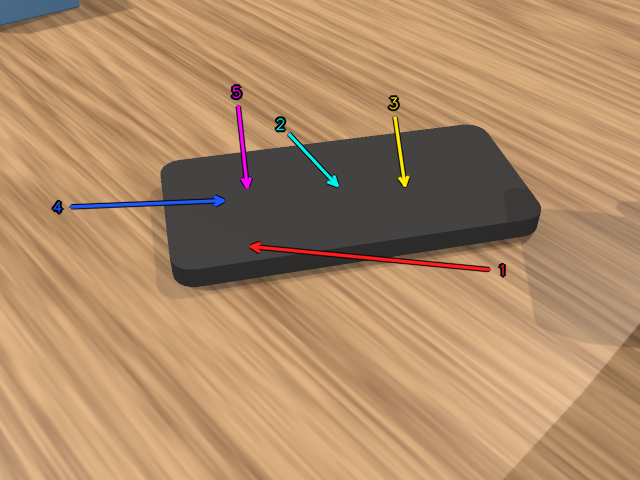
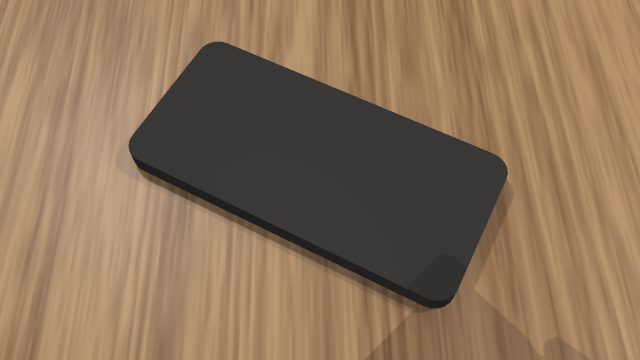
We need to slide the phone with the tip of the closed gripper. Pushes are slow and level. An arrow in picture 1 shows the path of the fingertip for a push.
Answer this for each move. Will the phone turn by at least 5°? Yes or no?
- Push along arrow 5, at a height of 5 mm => Yes
